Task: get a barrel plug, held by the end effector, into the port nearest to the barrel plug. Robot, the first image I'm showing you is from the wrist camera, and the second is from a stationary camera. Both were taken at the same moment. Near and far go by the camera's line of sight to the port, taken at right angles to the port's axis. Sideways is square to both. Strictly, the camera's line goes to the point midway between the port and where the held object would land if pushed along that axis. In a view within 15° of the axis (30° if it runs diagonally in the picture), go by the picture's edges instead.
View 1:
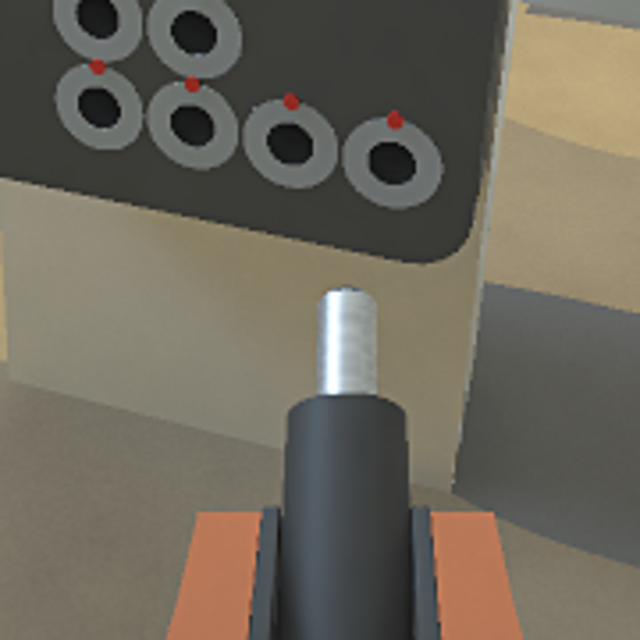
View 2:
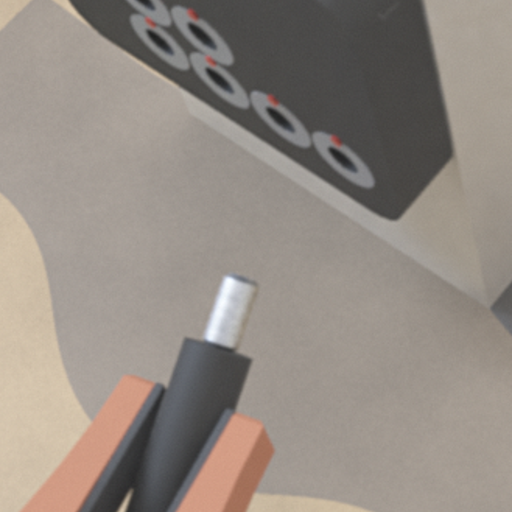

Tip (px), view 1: (347,296)
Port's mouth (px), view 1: (391,163)
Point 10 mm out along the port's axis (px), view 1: (373,213)
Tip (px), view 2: (243,276)
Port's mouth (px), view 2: (343,159)
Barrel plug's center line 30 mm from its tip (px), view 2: (176,473)
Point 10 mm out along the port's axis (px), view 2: (300,208)
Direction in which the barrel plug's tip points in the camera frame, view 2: [0.31, -0.95, 0.06]
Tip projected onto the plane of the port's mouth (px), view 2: (345,161)
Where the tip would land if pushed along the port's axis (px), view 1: (396,163)

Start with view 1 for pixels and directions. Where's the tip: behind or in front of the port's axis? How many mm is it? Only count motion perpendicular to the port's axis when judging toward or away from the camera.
In front, 0.3 mm

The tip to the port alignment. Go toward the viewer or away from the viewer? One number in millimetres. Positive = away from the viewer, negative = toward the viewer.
0.3

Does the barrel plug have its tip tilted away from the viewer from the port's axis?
No

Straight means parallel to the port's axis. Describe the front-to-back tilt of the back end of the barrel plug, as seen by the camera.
Leaning away from the camera

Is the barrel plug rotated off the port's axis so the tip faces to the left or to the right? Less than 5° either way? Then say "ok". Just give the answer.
Left

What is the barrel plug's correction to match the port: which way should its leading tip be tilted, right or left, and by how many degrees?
Right, 19 degrees

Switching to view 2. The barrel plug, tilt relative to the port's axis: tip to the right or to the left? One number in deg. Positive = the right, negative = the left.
-23

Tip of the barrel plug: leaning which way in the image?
Left

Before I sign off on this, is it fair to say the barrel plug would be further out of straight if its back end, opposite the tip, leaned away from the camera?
Yes

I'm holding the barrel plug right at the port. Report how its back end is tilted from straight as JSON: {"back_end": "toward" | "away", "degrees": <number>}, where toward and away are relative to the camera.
{"back_end": "away", "degrees": 15}
